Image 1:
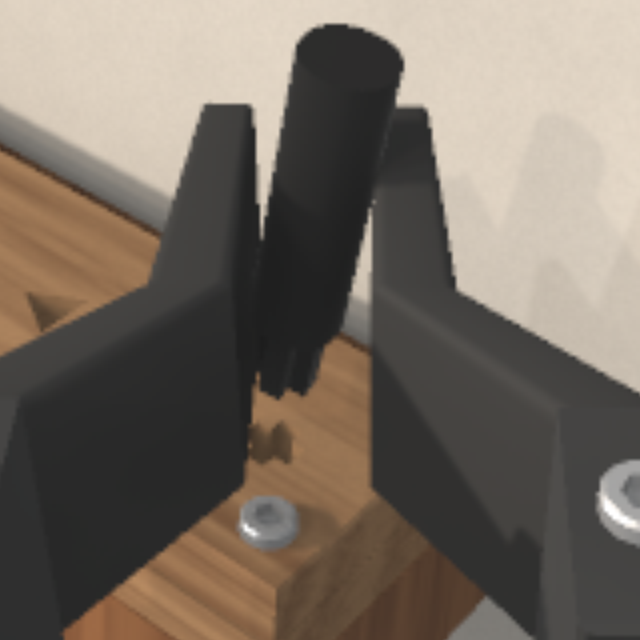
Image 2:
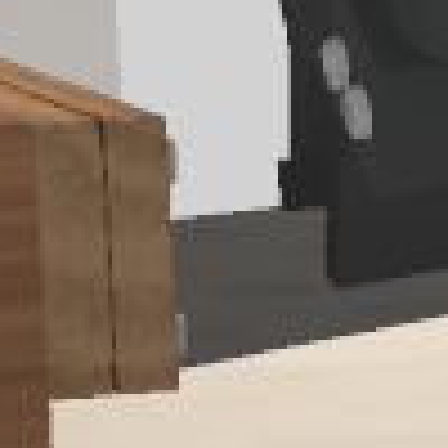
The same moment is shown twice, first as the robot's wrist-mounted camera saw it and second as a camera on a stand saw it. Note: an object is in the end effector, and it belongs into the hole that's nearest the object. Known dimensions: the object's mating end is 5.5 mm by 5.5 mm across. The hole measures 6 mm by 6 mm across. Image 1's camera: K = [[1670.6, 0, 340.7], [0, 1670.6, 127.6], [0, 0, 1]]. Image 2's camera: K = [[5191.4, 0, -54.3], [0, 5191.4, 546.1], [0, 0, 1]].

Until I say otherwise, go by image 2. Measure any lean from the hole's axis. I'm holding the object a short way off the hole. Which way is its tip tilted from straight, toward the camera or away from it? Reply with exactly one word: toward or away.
away
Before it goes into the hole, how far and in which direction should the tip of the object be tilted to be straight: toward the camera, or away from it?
8.1° toward the camera
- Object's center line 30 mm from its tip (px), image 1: (337, 117)
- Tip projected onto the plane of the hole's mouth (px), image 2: (157, 194)
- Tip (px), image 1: (283, 376)
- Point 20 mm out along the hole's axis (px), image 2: (323, 218)
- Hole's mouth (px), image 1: (272, 442)
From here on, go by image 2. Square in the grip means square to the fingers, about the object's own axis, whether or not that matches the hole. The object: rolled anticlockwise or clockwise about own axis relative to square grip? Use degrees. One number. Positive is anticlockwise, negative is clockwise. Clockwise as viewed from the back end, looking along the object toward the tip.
-25.4
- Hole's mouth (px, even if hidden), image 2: (151, 231)
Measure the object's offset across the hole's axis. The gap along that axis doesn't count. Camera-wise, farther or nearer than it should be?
Nearer
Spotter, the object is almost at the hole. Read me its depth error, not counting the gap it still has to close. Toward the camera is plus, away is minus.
+5 mm
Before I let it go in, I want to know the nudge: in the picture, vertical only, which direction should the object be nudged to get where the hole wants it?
Down
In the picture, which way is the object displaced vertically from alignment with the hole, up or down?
Up
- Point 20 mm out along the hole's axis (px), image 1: (282, 280)
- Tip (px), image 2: (280, 185)
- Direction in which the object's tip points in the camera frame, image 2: [-1.00, 0.08, 0.00]
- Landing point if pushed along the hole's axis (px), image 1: (276, 491)
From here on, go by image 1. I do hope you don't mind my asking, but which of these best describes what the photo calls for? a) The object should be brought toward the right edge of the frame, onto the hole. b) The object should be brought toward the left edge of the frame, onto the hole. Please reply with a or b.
b
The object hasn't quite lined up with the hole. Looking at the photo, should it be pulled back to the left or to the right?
It should be pulled back to the left.
